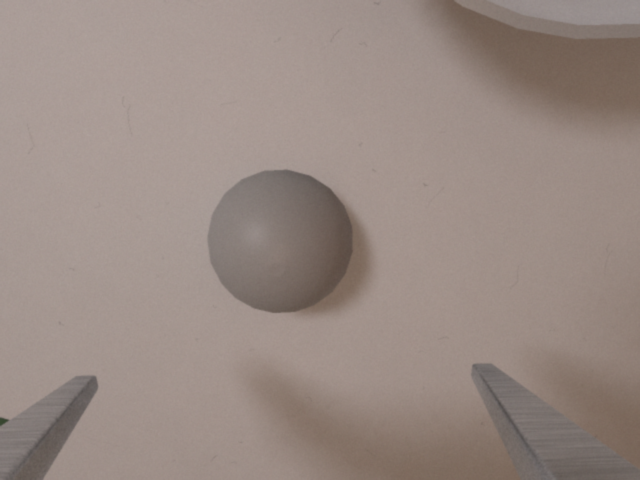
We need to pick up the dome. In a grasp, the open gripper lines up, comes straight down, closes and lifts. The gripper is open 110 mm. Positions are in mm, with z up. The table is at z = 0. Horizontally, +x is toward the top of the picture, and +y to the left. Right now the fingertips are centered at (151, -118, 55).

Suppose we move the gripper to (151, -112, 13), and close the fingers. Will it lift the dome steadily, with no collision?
No.

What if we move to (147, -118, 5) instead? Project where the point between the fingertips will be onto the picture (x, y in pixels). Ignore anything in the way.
(292, 306)

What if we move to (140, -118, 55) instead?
(286, 407)

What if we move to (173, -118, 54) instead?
(283, 309)

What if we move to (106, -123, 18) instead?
(306, 412)
